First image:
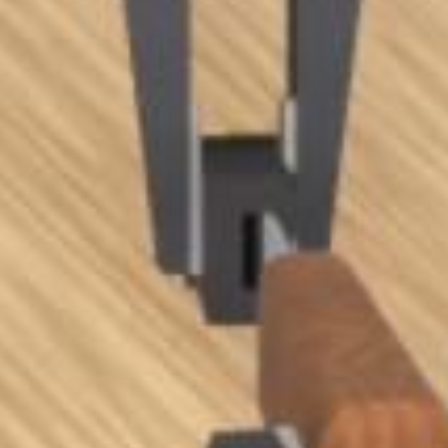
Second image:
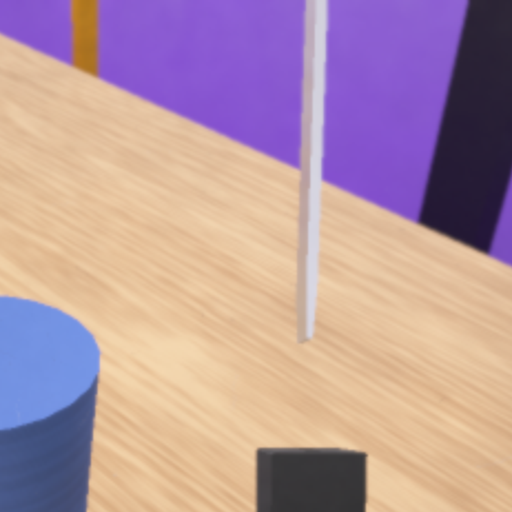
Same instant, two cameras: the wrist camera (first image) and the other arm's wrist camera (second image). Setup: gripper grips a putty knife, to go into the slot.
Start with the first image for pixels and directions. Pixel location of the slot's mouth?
(250, 251)

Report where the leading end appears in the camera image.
(266, 250)

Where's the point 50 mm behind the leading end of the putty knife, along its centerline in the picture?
(293, 313)

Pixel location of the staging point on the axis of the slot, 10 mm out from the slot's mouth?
(255, 261)

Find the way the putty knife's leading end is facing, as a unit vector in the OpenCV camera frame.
[0.04, -0.26, 0.96]

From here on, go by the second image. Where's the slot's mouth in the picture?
(307, 449)

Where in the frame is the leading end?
(304, 341)

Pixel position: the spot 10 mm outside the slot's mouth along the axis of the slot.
(308, 388)

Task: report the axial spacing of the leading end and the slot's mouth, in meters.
0.0174 m

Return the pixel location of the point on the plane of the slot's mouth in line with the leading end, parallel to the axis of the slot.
(302, 450)

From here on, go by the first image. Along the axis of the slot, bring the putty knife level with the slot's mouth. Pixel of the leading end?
(257, 233)

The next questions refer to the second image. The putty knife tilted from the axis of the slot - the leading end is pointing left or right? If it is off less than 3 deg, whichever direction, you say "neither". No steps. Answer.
neither

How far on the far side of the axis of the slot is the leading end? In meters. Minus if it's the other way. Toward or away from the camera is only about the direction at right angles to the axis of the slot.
-0.0030

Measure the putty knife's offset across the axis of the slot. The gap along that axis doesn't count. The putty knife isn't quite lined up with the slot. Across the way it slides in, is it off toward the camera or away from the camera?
toward

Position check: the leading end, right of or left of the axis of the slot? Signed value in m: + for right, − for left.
-0.0008

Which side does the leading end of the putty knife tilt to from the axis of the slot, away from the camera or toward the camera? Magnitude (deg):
0 deg

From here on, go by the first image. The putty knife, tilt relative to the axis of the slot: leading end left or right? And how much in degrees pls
right, 1 deg

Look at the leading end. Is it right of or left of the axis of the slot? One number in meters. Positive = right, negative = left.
0.0011

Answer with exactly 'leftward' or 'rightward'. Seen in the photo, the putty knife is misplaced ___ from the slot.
rightward
